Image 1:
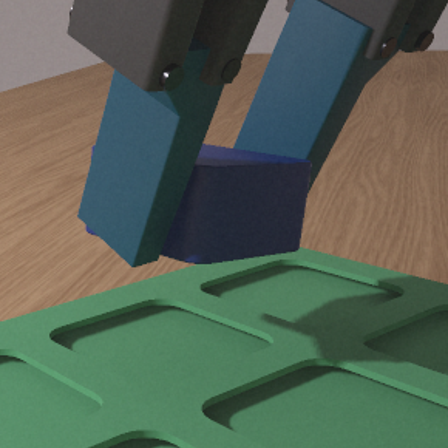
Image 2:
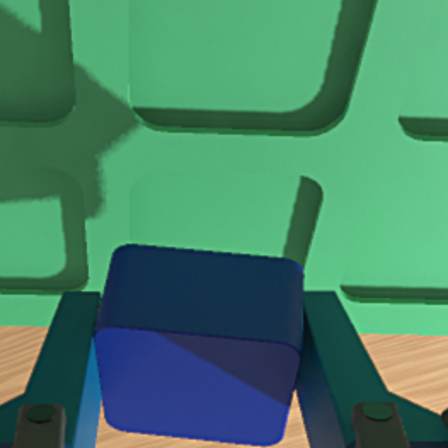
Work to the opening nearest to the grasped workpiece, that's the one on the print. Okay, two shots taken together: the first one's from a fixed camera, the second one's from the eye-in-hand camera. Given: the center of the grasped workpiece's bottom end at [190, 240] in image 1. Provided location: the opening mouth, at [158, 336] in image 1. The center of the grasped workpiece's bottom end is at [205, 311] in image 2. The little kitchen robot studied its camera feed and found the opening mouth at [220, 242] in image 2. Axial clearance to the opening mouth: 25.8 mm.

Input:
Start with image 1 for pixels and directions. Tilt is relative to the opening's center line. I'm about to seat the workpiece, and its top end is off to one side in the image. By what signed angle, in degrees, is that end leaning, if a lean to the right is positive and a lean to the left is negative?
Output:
6°
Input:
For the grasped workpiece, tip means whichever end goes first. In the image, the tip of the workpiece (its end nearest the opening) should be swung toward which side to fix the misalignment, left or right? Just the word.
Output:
right
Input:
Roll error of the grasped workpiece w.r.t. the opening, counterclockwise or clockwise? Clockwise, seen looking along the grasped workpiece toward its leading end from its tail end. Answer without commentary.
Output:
Counterclockwise
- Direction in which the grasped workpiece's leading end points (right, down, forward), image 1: [-0.06, 0.96, 0.27]
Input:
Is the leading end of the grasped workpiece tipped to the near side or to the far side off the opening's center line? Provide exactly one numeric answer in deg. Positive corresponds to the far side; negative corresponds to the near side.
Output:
-5
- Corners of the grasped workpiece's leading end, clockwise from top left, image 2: [109, 240], [308, 258], [284, 370], [121, 354]
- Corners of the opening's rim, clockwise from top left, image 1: [37, 333], [162, 295], [286, 340], [152, 391]
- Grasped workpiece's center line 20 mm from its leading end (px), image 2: [195, 388]
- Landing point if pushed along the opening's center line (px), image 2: [202, 224]
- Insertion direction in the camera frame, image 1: [0.05, 0.94, 0.33]
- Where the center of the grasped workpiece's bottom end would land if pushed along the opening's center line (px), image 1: [188, 338]
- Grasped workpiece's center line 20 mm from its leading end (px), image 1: [199, 157]
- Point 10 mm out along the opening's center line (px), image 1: [158, 300]
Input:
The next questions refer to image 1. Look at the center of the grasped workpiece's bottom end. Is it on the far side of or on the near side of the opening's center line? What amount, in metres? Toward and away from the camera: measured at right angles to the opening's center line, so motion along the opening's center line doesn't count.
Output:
Near side, 0.0007 m
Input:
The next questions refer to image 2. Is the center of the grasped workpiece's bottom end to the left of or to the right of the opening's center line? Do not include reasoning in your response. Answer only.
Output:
Left
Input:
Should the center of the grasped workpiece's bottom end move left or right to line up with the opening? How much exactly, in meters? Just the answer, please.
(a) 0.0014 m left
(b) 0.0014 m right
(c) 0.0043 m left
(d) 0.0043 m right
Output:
d
